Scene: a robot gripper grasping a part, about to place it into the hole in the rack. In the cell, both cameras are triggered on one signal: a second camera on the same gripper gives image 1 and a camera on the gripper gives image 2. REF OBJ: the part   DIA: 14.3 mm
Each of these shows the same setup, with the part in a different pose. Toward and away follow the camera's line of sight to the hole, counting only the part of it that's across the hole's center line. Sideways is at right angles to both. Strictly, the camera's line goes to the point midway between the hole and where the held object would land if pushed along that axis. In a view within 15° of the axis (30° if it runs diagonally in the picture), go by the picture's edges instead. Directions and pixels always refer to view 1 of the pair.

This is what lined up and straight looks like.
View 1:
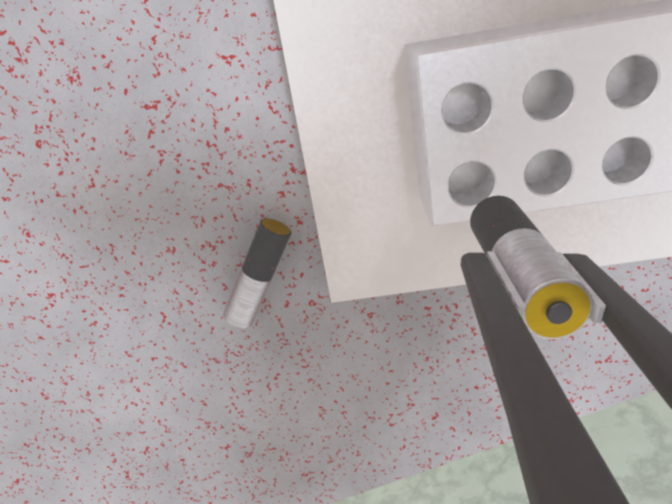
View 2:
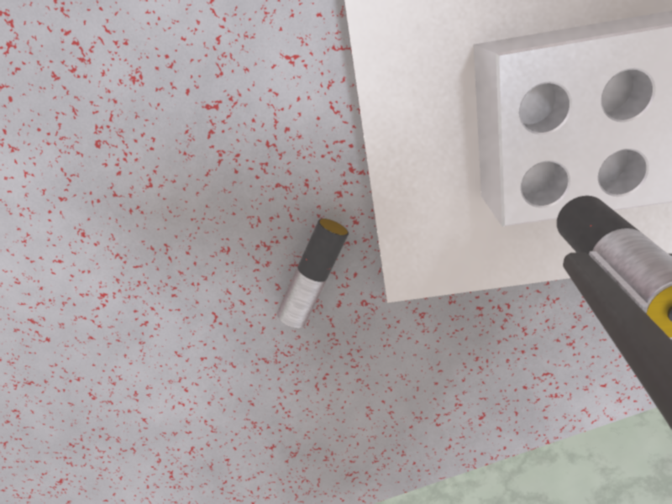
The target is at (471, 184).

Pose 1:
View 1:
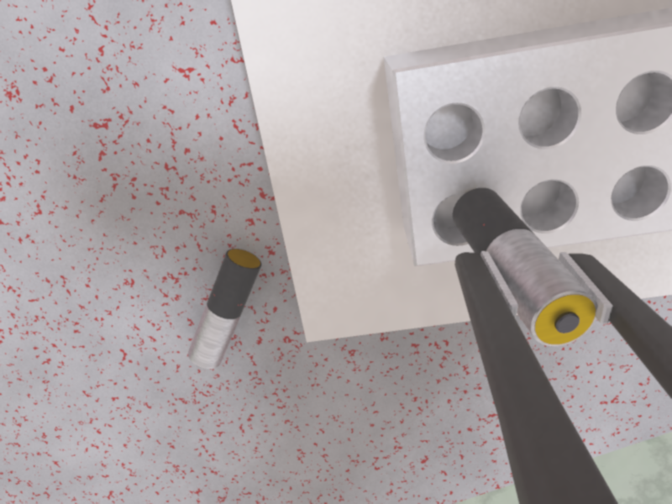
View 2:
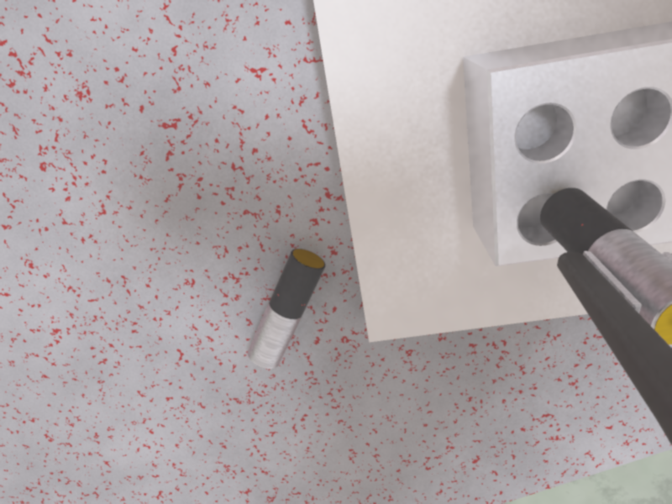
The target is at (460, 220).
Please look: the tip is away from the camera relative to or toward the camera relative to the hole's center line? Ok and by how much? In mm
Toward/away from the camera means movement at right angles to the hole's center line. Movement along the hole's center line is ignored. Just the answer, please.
Toward, 1.5 mm
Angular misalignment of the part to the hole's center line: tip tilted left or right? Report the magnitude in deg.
Left, 4 degrees
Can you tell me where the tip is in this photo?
(476, 210)
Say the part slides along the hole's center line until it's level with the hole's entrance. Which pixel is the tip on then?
(474, 206)
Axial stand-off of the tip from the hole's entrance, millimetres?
2.8 mm

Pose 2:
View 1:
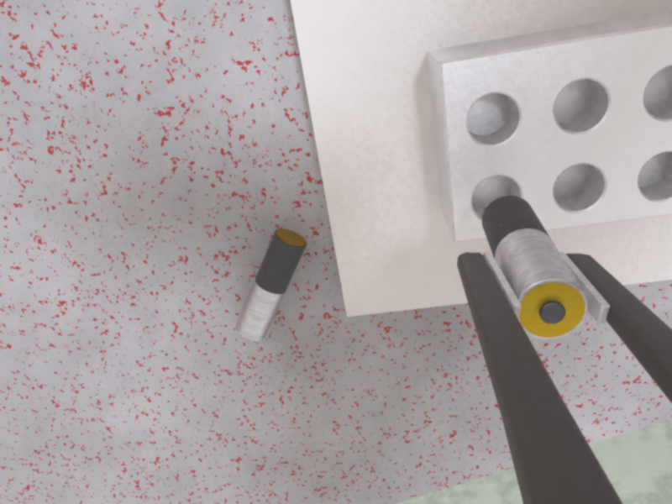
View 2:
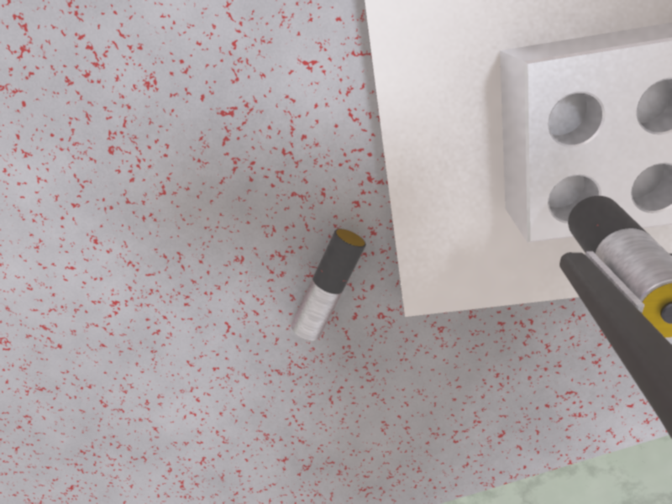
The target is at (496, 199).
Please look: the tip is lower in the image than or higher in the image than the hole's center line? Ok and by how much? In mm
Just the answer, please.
Higher, 1.1 mm
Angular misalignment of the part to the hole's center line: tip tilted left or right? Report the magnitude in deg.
Right, 3 degrees
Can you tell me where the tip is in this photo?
(507, 219)
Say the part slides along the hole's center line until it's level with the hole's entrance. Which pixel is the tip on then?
(492, 196)
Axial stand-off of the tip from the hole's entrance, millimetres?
19.4 mm

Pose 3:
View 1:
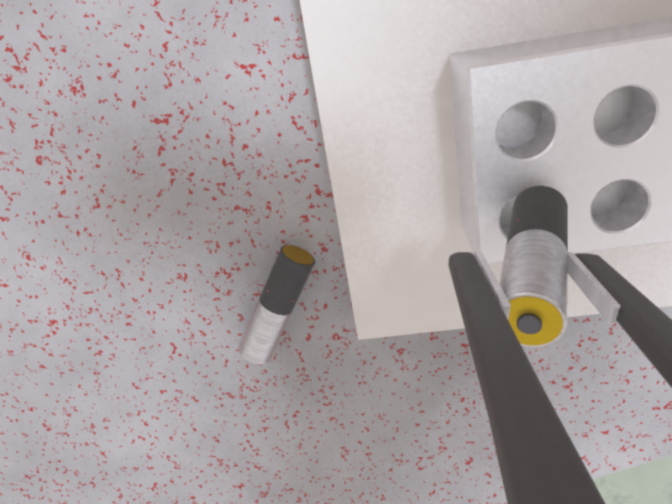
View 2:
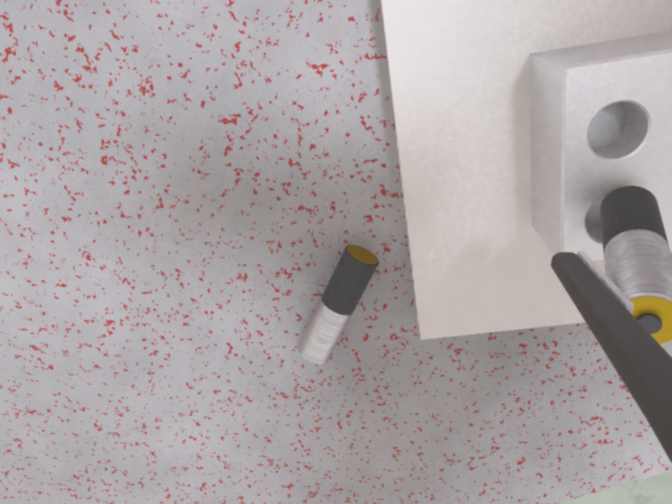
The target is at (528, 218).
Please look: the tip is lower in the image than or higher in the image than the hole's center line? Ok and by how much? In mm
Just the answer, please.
Higher, 4.2 mm
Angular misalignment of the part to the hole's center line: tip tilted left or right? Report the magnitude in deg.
Right, 17 degrees
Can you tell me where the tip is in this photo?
(539, 208)
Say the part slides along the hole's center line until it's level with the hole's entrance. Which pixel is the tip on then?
(537, 205)
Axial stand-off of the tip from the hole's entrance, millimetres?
2.5 mm

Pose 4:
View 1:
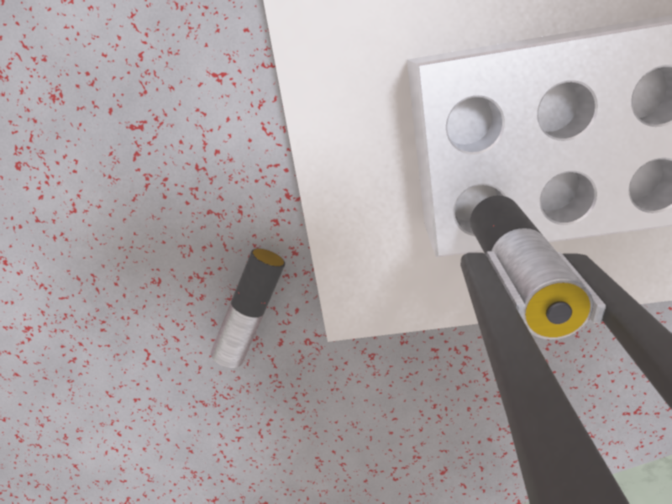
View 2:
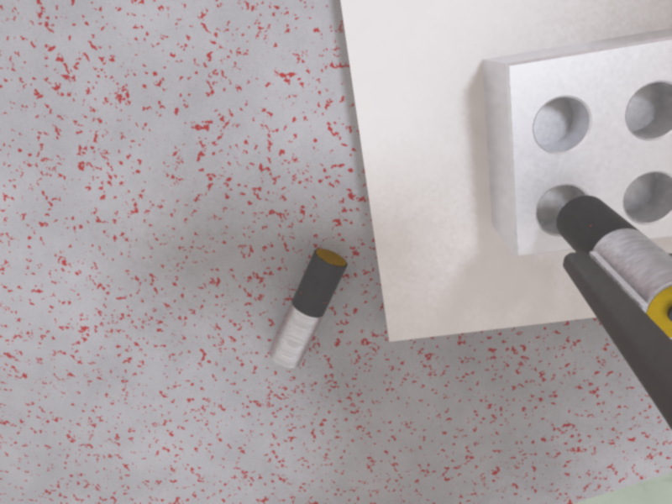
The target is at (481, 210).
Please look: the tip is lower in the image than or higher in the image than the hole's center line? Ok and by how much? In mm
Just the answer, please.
Higher, 0.1 mm
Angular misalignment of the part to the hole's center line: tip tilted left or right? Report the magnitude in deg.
Left, 2 degrees
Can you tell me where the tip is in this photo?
(495, 218)
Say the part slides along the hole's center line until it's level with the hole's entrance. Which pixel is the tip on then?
(488, 210)
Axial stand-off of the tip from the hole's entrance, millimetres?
8.3 mm

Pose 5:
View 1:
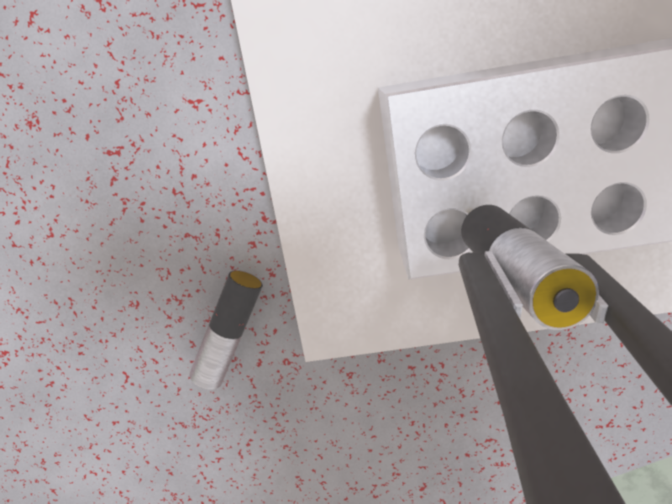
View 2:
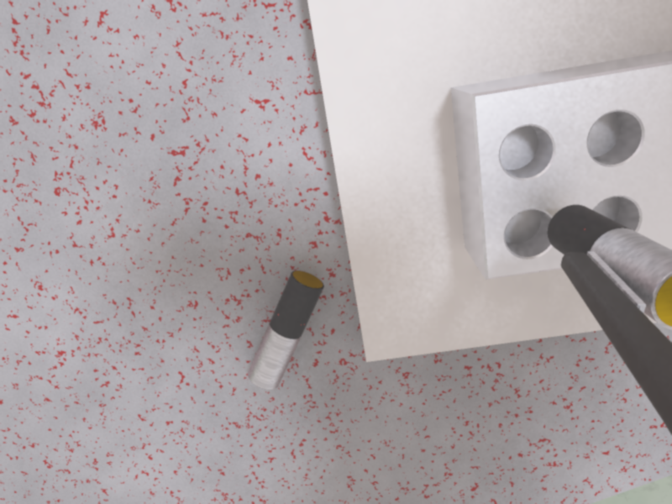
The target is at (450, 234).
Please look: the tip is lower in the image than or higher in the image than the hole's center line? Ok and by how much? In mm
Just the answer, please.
Higher, 5.1 mm
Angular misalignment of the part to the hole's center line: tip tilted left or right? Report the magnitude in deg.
Left, 4 degrees
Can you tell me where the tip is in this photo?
(485, 228)
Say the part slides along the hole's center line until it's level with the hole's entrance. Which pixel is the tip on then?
(476, 218)
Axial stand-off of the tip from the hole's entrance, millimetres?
10.6 mm
